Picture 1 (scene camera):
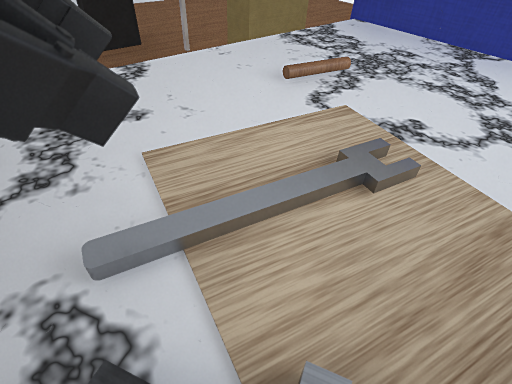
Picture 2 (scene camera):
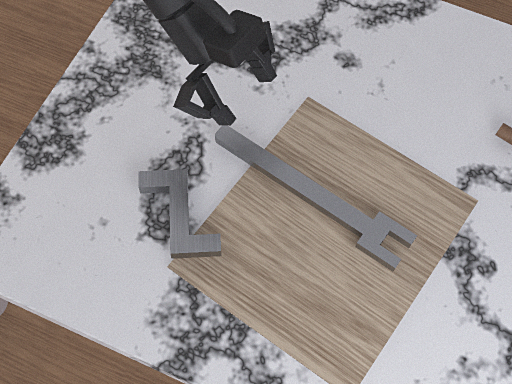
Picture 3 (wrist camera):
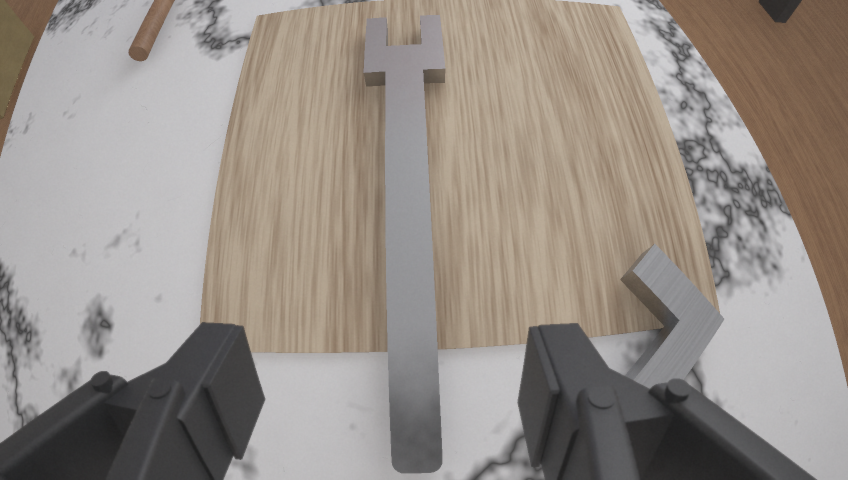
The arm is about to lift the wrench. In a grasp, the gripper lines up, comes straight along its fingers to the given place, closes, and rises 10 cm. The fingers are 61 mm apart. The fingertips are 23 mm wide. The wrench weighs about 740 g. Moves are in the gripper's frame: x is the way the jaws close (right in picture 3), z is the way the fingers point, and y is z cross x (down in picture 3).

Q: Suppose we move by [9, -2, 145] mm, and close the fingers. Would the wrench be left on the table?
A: No.
